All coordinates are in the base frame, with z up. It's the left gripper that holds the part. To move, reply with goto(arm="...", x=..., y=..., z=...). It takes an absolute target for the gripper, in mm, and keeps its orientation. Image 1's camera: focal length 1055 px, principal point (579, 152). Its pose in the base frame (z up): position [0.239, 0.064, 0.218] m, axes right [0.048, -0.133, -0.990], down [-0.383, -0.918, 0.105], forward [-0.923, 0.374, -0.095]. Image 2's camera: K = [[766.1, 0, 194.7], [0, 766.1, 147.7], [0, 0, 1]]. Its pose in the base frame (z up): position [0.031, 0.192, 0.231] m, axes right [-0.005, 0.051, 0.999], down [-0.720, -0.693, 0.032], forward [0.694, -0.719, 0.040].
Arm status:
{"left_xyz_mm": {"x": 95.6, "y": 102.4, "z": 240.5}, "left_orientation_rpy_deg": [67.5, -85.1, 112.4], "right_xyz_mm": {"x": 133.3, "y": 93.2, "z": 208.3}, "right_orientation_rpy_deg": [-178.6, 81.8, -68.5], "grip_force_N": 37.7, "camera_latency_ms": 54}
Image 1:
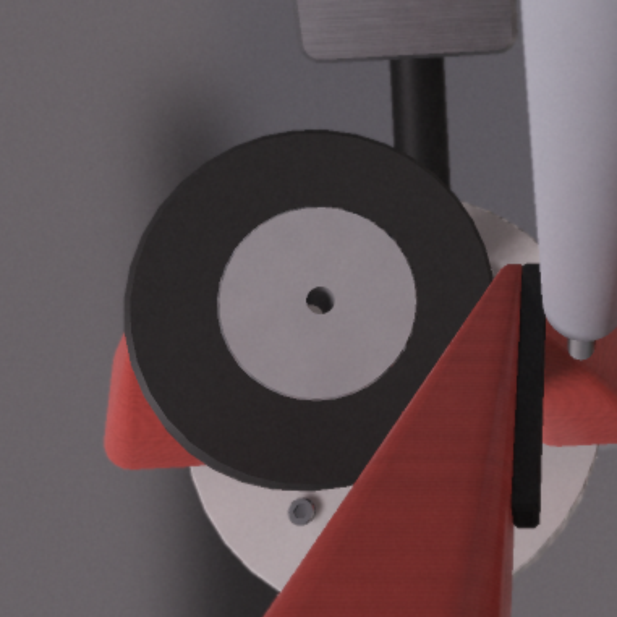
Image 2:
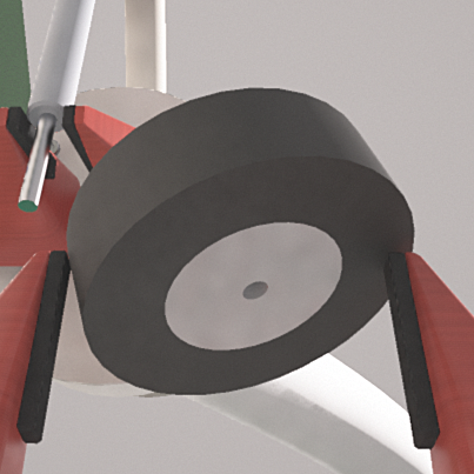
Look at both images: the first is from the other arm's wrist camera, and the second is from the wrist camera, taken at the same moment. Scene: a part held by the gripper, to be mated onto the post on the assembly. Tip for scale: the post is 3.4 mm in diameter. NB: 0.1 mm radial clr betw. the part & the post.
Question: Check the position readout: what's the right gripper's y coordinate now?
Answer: 93.2
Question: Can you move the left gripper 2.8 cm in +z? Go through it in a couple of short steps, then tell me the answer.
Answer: Now at {"x": 95.6, "y": 102.4, "z": 240.5}
Move by {"x": 0.0, "y": 0.0, "z": 28.0}
x: 95.6 + 0.0 = 95.6
y: 102.4 + 0.0 = 102.4
z: 240.5 + 28.0 = 268.5
Answer: goto(arm="left", x=95.6, y=102.4, z=268.5)
